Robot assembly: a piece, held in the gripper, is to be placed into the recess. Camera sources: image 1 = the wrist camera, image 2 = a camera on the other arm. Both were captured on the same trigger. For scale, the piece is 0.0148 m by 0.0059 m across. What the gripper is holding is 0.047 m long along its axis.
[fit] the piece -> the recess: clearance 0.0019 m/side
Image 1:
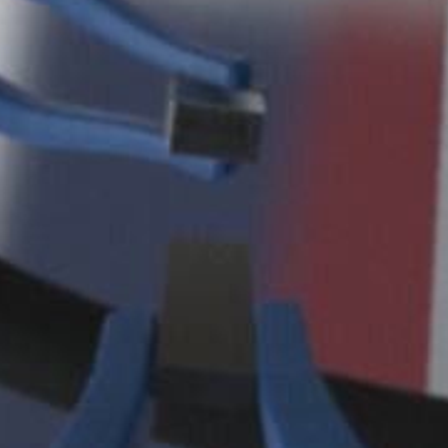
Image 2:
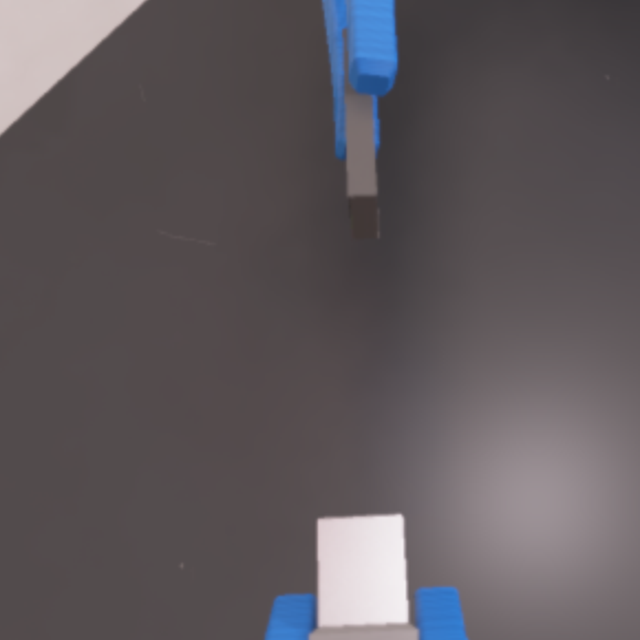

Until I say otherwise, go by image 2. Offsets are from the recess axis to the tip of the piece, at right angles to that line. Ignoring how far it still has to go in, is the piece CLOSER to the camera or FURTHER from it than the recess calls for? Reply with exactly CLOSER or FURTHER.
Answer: CLOSER
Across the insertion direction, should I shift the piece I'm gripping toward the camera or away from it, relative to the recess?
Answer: I should shift it away from the camera.
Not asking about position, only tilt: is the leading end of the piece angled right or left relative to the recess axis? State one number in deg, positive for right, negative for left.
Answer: 0
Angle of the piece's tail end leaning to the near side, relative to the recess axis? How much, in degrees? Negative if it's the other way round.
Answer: 0
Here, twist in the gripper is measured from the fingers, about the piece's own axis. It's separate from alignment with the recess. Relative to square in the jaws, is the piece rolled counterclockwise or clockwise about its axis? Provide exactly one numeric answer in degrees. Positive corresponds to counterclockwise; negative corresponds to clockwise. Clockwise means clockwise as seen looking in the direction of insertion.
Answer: -12
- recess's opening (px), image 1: (215,133)
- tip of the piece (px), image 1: (207,253)
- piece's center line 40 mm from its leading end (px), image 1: (205,362)
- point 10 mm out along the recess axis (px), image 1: (215,145)
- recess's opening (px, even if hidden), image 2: (363,535)
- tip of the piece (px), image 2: (364,218)
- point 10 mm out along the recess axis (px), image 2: (361,483)
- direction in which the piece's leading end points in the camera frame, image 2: [0.05, 0.92, -0.40]
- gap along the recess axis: 69 mm
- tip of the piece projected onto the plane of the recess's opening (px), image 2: (377,533)
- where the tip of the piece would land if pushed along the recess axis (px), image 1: (209,142)
